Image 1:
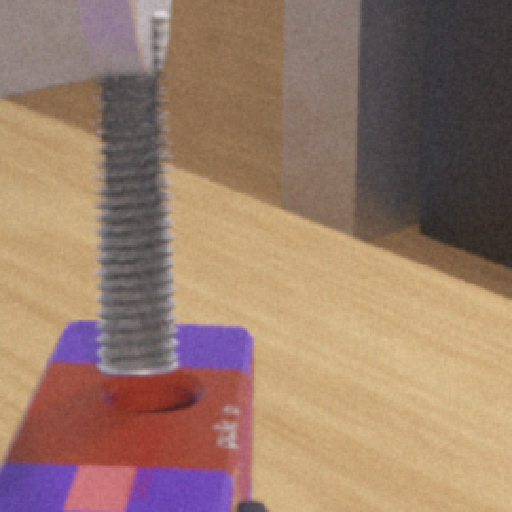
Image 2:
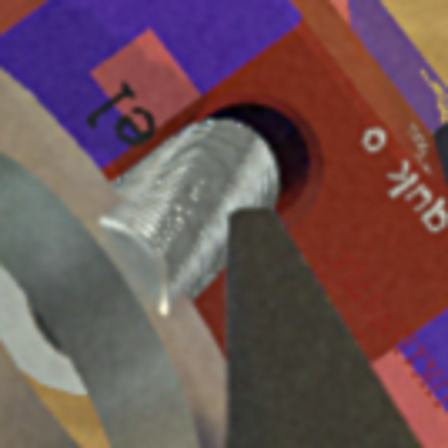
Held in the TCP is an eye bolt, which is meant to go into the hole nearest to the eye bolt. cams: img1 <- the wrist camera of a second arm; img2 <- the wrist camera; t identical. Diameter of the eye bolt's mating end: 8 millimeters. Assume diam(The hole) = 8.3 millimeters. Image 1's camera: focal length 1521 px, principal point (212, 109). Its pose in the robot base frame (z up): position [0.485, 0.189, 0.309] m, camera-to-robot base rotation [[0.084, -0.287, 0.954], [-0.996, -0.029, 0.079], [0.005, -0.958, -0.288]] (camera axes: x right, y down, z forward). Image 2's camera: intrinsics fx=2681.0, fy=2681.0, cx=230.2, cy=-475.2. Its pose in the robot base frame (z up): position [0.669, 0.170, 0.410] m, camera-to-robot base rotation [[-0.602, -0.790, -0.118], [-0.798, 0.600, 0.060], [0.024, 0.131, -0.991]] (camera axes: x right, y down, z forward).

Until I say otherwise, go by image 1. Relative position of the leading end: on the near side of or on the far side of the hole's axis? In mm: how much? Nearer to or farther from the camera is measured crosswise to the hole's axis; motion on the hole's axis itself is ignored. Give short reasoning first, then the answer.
Image 1: leading end at (138, 368), hole at (152, 390)
Image 2: leading end at (220, 179), hole at (247, 167)
Let g be the gap along the axis, d the offset away from image 1's camera, and s the offset to the right in image 1
s ≈ -1.4 mm
In image 1 it looks 2.0 mm out along the axis: 0.91 g + 0.42 d = 2.0
In image 2 it looks 0.7 mm out along the axis: 0.33 g - 0.68 d - 0.66 s = 0.7
Solving: g = 1.7 mm, d = 1.1 mm
Final answer: 1.1 mm to the far side

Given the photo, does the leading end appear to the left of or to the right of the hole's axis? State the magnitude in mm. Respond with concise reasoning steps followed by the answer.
Leading end at (138, 368), hole at (152, 390)
Gap along the axis ≈ 1.7 mm
Pushed straight in, it lands at (138, 385)
Its miss has a component of 14.5 px left
Scale that way ≈ 10.53 px/mm
Offset = 14.5 / 10.53 = 1.4 mm
Final answer: 1.4 mm left

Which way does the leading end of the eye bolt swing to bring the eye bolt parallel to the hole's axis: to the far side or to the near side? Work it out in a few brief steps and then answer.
If it were straight, the eye bolt would be seen about 66° from end-on
It's seen about 80° from end-on
Its back end leans 80 - 66 = 14° to the far side, so its leading end points to the near side
Final answer: far side

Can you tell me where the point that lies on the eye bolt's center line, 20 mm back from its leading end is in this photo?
(132, 158)

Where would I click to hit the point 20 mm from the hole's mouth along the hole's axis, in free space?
(151, 188)

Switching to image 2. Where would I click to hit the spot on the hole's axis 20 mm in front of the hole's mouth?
(247, 283)

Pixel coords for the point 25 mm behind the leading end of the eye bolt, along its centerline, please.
(132, 259)

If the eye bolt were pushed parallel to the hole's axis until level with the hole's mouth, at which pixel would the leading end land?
(220, 170)
